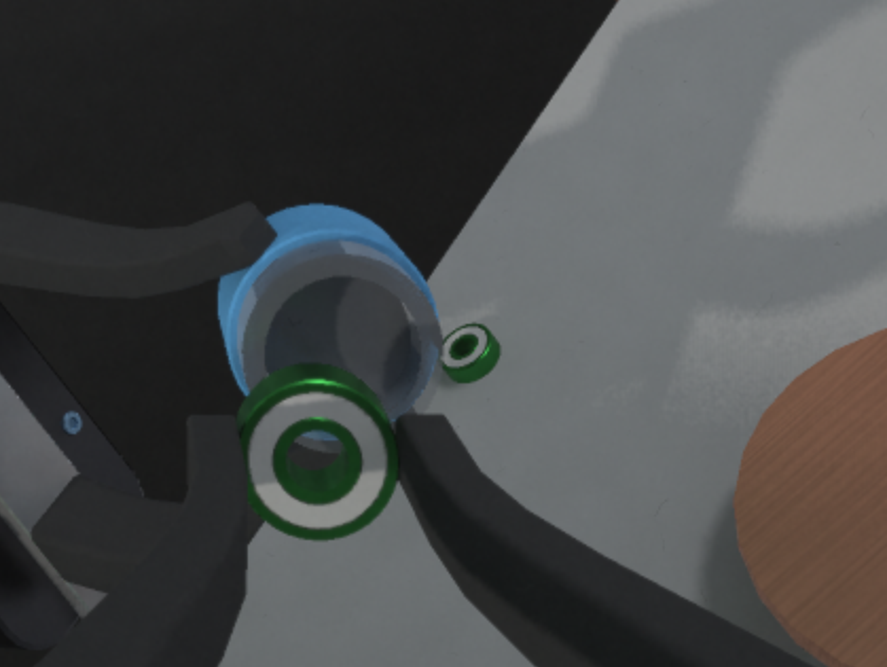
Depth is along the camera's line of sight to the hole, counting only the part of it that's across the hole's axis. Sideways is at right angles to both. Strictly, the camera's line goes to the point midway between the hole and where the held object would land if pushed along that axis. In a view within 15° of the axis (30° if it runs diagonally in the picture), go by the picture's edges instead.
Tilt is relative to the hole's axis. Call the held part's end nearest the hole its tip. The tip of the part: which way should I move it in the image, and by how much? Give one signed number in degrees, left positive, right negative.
3°

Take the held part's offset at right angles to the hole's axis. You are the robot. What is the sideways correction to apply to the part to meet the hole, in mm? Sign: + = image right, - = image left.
+8.5 mm

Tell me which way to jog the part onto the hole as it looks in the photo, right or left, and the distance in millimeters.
Right, 8.5 millimeters

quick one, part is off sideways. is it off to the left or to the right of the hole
to the left

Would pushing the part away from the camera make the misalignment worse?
Yes

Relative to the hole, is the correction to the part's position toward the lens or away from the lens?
Toward the lens
